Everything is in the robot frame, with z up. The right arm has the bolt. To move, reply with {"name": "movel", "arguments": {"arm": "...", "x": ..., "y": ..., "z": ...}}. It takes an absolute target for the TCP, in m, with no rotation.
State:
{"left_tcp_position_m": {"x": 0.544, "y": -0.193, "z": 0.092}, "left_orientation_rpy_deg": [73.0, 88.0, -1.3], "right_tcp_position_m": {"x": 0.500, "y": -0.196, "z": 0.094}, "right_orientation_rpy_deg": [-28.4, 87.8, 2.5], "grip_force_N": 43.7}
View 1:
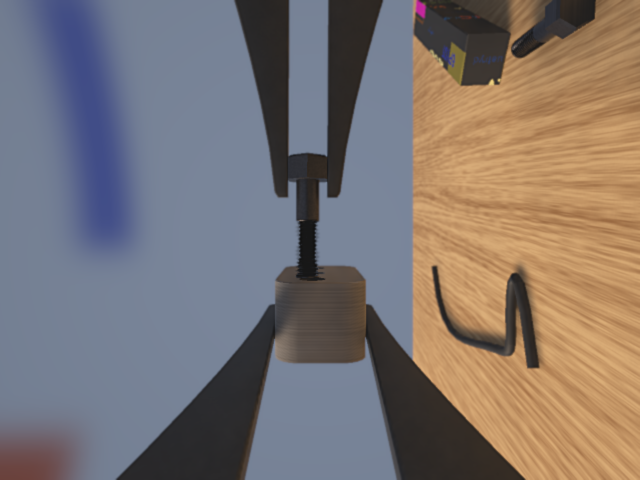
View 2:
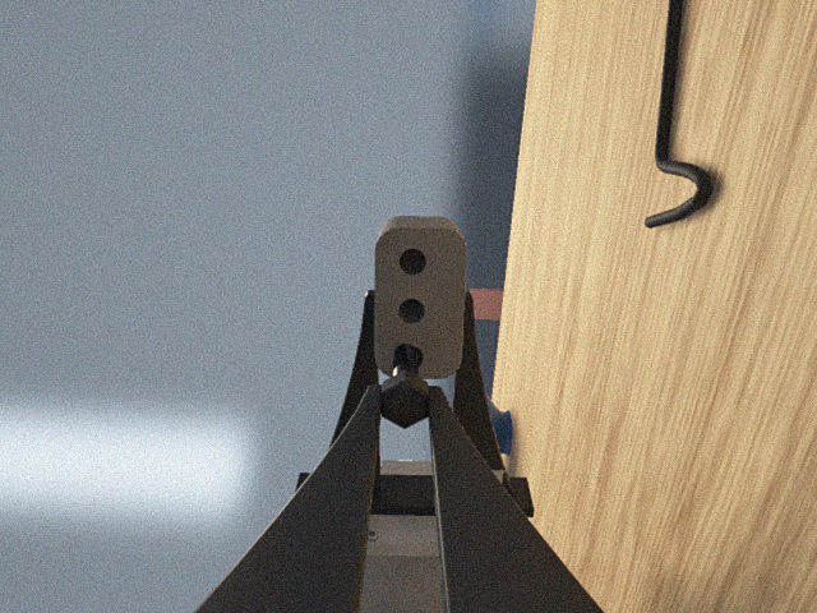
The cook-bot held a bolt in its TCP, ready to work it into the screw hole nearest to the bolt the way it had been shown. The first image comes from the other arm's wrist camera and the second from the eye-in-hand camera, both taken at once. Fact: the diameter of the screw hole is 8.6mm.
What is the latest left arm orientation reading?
[73.0, 88.0, -1.3]

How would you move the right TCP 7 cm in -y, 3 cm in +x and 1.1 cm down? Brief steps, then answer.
Now at {"x": 0.500, "y": -0.196, "z": 0.094}
Move by {"x": 0.030, "y": -0.070, "z": -0.011}
x: 0.500 + 0.030 = 0.530
y: -0.196 - 0.070 = -0.266
z: 0.094 - 0.011 = 0.083
Answer: {"name": "movel", "arguments": {"arm": "right", "x": 0.530, "y": -0.266, "z": 0.083}}
